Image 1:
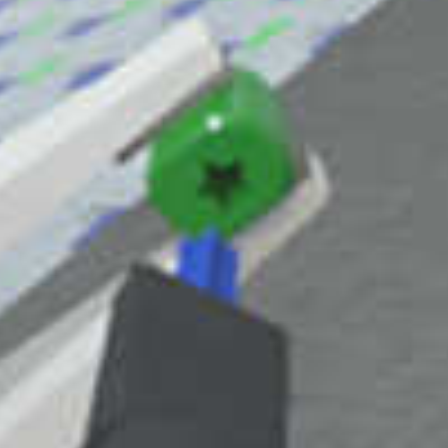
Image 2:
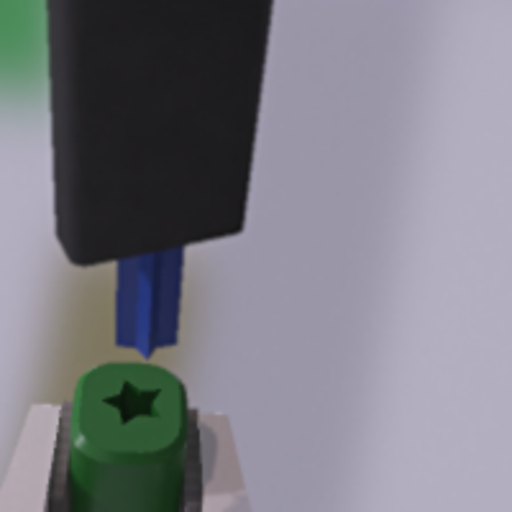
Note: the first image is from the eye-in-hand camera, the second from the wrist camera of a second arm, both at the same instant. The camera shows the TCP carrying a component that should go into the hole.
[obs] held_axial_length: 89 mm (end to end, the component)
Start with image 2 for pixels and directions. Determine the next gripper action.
Tilt the component's tail end 2° to the far side, pivoting on its leading end. Roll it 23° clockwise, as seen from its tail end. Move the component 0.9 mm left and 3.0 mm to the far side. Then push it straight in.
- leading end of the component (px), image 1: (208, 252)
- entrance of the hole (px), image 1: (224, 184)
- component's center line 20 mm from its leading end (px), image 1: (199, 337)
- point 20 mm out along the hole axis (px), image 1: (222, 257)
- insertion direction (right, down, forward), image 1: [-0.02, -0.53, 0.85]
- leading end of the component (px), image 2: (145, 339)
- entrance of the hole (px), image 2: (134, 402)
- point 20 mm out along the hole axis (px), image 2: (141, 283)
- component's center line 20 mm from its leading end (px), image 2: (152, 202)
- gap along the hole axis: 13.8 mm
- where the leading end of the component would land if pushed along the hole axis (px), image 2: (140, 419)
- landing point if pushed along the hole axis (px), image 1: (210, 202)
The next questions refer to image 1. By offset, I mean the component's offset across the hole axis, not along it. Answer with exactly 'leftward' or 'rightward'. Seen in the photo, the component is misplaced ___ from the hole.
leftward
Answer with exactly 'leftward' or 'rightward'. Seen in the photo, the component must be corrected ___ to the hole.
rightward
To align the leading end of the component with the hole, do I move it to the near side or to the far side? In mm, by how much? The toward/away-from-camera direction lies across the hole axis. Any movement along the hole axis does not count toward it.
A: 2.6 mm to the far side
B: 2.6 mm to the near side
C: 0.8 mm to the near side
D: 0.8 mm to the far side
B
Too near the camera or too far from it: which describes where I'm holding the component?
Too far from it.
